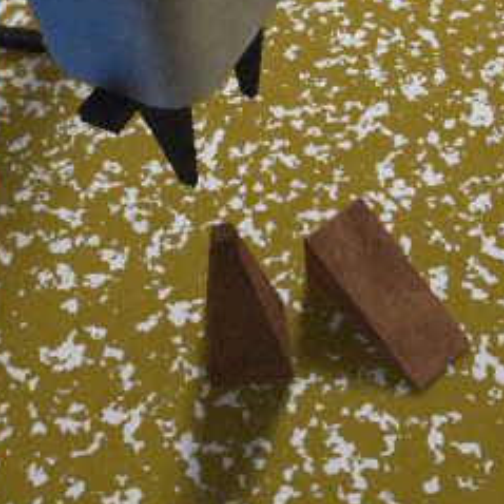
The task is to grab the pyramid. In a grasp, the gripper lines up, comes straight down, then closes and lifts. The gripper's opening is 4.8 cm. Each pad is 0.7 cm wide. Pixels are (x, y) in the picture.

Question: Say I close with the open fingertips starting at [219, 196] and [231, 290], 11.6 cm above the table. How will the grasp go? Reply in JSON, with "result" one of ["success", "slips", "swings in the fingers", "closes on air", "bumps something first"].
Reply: {"result": "success"}
